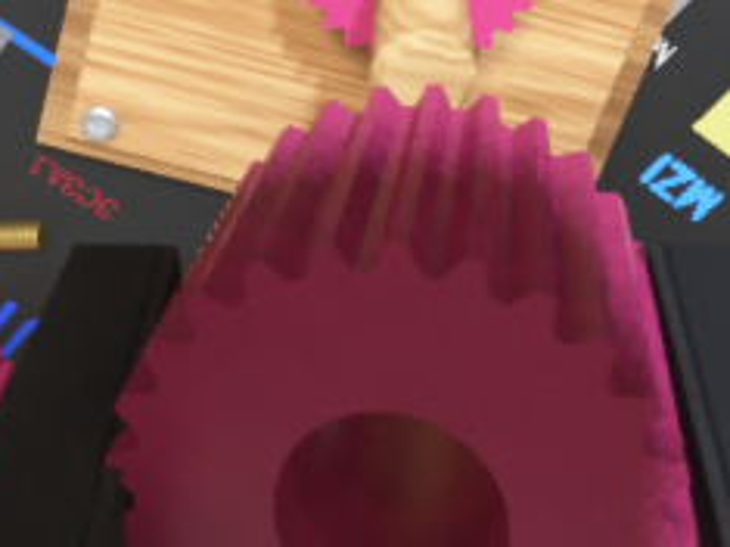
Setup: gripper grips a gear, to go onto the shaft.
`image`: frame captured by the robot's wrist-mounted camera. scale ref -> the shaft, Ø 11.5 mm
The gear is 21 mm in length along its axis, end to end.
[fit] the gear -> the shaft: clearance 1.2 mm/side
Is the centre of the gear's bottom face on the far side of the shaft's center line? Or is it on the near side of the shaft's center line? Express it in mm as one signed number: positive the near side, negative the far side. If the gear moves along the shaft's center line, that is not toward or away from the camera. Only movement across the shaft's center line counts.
-1.4
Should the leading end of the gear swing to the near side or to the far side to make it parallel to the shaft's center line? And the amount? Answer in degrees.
near side, 9°
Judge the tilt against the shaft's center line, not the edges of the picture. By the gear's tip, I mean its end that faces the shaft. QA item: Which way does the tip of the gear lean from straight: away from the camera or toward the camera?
The tip leans 9° away from the camera.
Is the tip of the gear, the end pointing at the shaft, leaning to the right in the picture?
Yes
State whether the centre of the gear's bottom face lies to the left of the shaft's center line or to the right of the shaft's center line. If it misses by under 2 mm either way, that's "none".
none
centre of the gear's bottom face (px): (427, 290)
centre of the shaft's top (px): (423, 85)
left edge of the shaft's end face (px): (382, 85)
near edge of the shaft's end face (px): (422, 48)
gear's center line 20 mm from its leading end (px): (391, 509)
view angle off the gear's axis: 35°
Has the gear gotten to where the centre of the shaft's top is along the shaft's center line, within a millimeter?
no
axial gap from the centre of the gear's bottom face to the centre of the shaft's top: 26.3 mm
